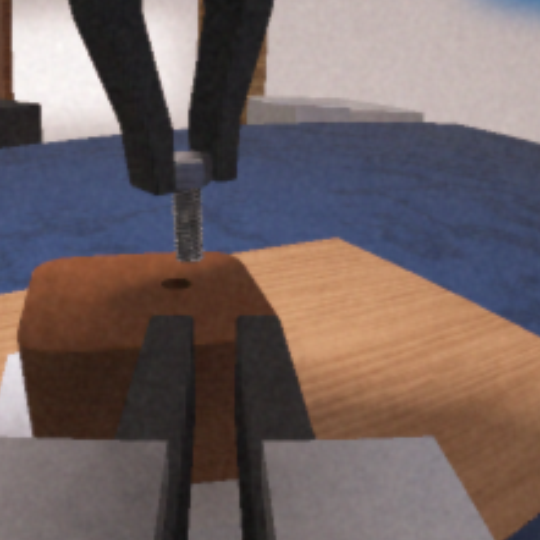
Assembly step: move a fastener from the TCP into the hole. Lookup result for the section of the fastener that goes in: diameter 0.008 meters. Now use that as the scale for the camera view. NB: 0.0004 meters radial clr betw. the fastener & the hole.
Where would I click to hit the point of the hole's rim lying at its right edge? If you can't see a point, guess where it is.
[191, 283]
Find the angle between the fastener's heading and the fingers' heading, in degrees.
0°
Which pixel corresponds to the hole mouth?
[176, 283]
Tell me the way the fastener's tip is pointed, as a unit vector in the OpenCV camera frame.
[0.03, 0.87, 0.49]
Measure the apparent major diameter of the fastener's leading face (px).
28 px
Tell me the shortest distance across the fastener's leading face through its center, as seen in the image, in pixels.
10 px
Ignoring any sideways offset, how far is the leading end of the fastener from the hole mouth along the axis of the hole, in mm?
8.2 mm
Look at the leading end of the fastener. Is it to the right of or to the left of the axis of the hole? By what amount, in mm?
right, 3.7 mm
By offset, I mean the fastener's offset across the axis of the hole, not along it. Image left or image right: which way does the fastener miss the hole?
Image right
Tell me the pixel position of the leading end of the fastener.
[189, 258]
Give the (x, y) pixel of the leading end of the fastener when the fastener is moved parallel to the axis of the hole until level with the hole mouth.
[189, 285]
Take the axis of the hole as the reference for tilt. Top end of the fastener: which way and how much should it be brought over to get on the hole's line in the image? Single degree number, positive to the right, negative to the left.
3°
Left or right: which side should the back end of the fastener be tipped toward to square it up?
Right
